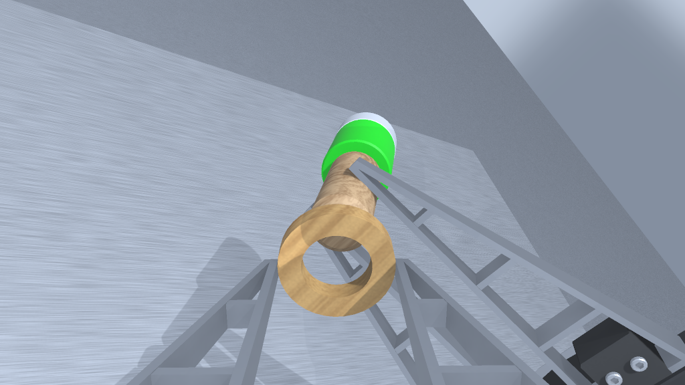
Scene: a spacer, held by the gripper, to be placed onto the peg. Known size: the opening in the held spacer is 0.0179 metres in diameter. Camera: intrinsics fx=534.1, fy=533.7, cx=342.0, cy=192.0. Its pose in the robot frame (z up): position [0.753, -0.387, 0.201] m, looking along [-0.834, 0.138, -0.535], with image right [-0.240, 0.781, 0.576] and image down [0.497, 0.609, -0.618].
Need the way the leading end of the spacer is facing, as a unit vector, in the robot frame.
[-0.96, -0.12, -0.26]
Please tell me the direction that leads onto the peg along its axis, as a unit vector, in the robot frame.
[-0.98, 0.00, -0.17]
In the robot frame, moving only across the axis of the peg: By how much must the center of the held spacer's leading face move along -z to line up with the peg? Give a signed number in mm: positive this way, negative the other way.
-5
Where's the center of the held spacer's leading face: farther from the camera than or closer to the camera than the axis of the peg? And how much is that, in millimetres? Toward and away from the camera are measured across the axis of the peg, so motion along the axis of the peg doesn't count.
6 mm farther
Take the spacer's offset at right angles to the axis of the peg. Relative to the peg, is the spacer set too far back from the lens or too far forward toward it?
Too far back from the lens, 6 mm.
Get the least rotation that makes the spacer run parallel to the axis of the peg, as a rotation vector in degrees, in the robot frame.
[1, 5, -7]
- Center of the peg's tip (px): [338, 226]
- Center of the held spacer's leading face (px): [336, 255]
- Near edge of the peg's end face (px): [345, 205]
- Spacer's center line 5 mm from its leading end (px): [336, 265]
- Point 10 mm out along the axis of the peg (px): [332, 244]
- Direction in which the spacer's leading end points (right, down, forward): [-0.01, -0.39, 0.92]
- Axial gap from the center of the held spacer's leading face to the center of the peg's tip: 4 mm
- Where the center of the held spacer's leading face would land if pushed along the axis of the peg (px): [338, 247]
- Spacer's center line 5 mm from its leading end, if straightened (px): [333, 265]
